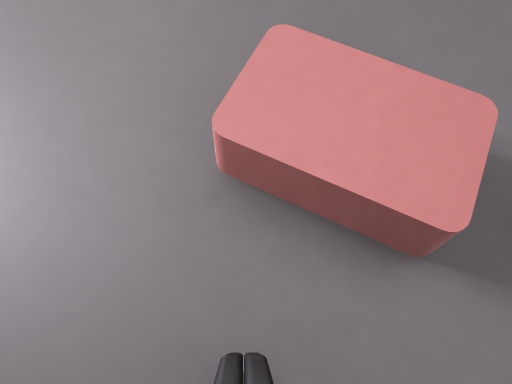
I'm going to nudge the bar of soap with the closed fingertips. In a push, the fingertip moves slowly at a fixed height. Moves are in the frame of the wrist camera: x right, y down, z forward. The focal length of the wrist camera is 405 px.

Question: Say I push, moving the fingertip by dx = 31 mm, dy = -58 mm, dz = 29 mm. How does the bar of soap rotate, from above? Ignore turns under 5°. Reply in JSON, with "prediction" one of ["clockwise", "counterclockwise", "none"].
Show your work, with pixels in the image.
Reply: The push goes from (243, 363) to (333, 166).
In the image, it goes mostly up.
The center of mass is at (348, 135).
The push's line passes through the center of mass.
Pushing up, through the center of mass, slides it with almost no turn.
Answer: {"prediction": "none"}
